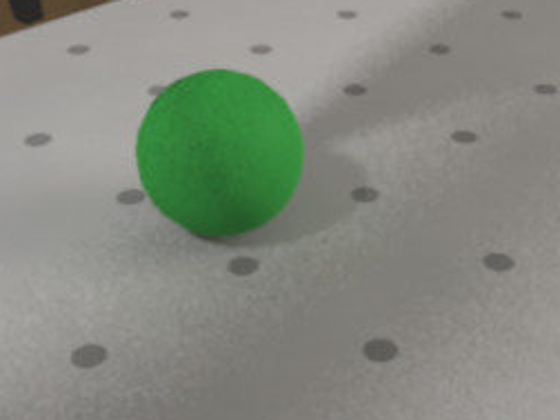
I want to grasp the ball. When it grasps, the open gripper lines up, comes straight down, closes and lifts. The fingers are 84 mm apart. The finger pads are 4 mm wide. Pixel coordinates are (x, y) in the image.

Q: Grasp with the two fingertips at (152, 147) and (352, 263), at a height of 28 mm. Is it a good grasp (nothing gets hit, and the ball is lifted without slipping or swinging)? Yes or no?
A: No
